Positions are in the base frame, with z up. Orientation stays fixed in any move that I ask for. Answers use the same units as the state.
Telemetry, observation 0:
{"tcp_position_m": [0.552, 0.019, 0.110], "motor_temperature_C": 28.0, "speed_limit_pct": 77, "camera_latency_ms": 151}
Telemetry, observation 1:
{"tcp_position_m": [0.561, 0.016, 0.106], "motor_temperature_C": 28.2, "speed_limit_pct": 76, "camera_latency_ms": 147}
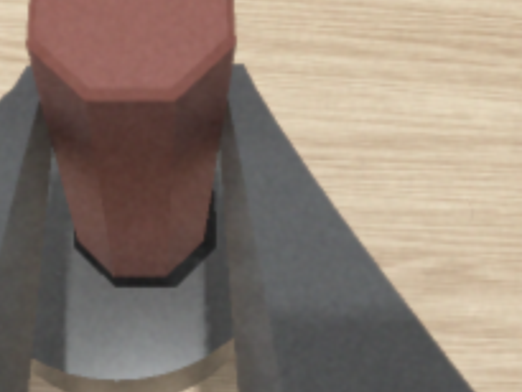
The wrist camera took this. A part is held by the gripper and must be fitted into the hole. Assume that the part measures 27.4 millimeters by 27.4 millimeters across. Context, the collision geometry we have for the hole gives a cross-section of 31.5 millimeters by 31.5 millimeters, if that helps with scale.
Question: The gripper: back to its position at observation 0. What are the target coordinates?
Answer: [0.552, 0.019, 0.110]
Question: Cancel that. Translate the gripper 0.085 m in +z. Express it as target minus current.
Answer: [0.000, 0.000, 0.085]
